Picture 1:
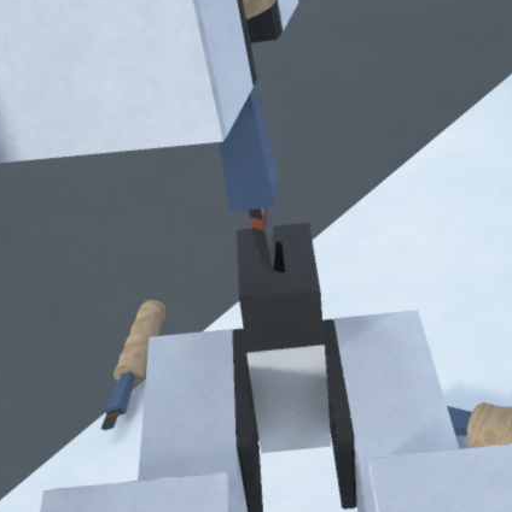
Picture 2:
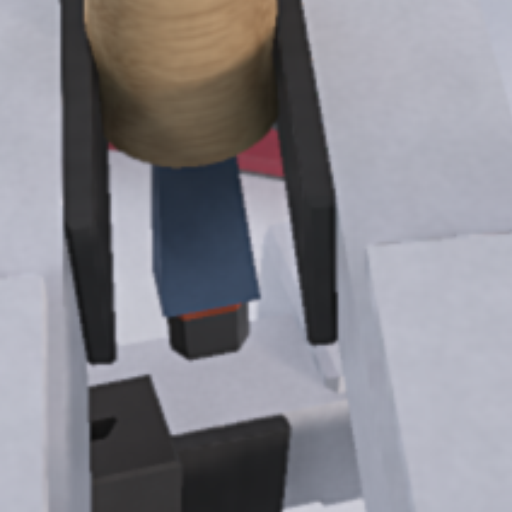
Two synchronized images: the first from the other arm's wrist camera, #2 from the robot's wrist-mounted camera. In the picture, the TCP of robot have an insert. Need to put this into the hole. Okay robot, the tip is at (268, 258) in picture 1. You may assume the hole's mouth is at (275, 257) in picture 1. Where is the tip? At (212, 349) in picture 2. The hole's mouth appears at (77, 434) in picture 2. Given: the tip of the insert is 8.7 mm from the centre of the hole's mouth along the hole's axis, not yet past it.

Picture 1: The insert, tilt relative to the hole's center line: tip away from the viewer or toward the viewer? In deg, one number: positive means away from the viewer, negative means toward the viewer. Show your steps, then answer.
If it were straight, the insert would be seen about 54° from end-on
It's seen about 60° from end-on
Its rear end leans 60 - 54 = 6° away from the viewer, so its tip points toward the viewer
Answer: -6

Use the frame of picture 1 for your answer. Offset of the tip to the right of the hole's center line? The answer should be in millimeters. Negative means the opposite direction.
-1.0

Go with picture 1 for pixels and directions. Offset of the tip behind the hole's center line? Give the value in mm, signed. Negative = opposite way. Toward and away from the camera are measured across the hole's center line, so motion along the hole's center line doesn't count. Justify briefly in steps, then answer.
Picture 1: tip at (268, 258), hole at (275, 257)
Picture 2: tip at (212, 349), hole at (77, 434)
Let g be the gap along the axis, d the offset away from picture 1's camera, and s the offset to the right in picture 1
s ≈ -1.0 mm
In picture 1 it looks 0.0 mm out along the axis: 0.81 g + 0.59 d = 0.0
In picture 2 it looks 12.0 mm across the axis (right is positive): -0.98 d - 0.21 s = 12.0
Solving: g = 8.8 mm, d = -12.0 mm
Answer: -12.0

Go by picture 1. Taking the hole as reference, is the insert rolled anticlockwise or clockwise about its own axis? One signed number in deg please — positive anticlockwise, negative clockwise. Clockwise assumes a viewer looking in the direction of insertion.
-5

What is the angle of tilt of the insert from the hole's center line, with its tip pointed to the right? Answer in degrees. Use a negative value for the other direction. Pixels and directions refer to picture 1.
4

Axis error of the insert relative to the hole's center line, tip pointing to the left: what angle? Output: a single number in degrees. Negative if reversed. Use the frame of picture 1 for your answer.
-4
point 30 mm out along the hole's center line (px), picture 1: (254, 53)
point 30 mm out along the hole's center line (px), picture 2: (70, 185)
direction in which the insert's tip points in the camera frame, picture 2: [0.08, 0.76, 0.64]
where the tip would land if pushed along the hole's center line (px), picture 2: (209, 415)
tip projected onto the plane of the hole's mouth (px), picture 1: (274, 312)
